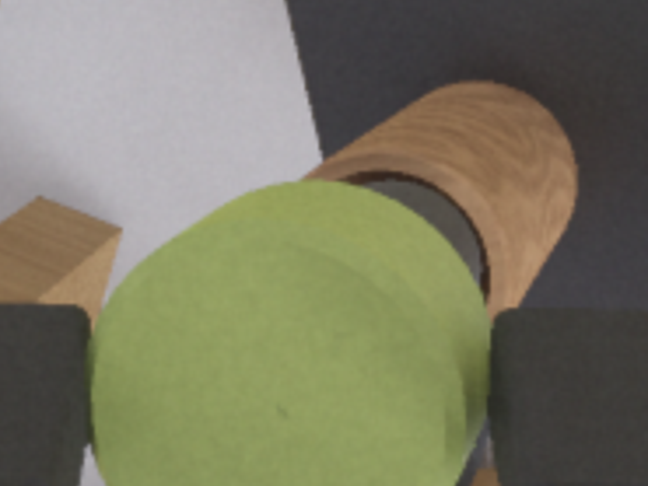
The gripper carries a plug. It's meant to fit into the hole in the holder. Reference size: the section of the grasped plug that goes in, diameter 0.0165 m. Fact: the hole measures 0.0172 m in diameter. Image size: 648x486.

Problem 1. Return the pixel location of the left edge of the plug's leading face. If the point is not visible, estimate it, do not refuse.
(308, 262)
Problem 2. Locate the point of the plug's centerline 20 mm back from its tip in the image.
(338, 332)
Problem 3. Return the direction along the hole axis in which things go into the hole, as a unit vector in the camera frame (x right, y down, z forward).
[0.27, -0.27, 0.92]
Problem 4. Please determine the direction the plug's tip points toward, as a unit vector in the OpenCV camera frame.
[0.25, -0.27, 0.93]
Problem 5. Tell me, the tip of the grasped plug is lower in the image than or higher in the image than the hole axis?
Higher
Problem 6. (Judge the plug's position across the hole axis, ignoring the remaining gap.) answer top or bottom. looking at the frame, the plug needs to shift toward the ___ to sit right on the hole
bottom
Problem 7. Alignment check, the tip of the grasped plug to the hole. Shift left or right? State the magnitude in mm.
1 mm left
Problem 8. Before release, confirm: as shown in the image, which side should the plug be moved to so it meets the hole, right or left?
Left
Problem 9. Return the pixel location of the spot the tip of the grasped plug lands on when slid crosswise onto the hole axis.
(379, 280)
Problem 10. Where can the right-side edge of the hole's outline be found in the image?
(490, 283)
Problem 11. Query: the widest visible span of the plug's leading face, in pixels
175
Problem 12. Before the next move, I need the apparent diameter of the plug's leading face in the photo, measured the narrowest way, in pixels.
167
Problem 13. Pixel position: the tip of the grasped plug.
(393, 267)
